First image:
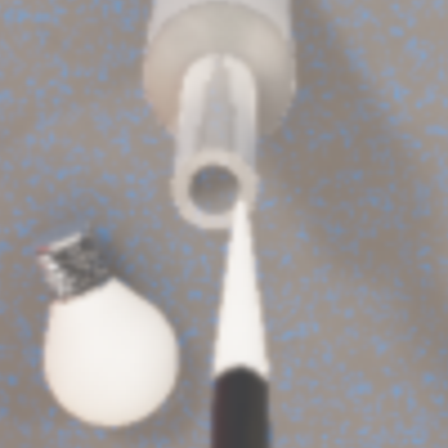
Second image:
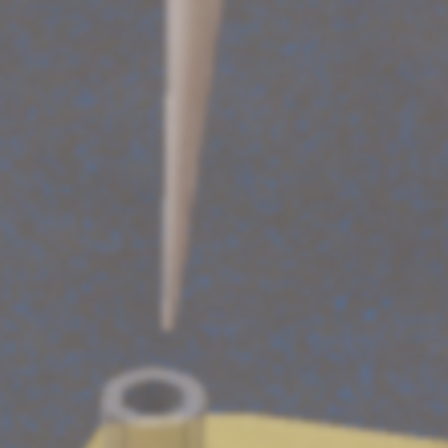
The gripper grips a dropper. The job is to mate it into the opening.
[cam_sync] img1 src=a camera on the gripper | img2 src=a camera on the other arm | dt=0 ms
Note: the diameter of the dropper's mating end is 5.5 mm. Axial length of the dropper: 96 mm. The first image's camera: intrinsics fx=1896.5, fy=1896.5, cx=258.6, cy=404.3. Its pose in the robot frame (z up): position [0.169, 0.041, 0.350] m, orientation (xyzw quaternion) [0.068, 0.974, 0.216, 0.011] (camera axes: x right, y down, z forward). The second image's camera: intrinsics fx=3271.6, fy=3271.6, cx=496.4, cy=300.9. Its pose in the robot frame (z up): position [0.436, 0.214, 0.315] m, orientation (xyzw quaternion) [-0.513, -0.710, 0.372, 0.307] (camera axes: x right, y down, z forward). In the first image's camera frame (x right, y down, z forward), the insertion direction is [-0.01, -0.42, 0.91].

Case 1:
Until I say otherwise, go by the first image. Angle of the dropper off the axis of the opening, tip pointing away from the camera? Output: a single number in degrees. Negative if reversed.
-4

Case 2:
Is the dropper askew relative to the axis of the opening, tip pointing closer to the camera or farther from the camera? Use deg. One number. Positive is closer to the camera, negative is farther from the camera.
4
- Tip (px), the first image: x=241, y=206
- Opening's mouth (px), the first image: x=214, y=189
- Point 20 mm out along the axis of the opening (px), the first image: x=212, y=246
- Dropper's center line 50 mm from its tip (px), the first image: x=240, y=415
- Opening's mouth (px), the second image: x=153, y=397
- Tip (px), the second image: x=168, y=326
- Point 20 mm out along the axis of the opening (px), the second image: x=153, y=227
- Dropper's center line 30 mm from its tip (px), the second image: x=190, y=68
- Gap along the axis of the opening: 6.7 mm
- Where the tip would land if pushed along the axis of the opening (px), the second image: x=168, y=381
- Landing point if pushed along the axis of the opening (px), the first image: x=241, y=188

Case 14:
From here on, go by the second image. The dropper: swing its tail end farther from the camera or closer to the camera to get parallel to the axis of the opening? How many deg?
Farther, 2°

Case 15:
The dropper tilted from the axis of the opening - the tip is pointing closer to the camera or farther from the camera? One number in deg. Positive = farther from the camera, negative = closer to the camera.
2
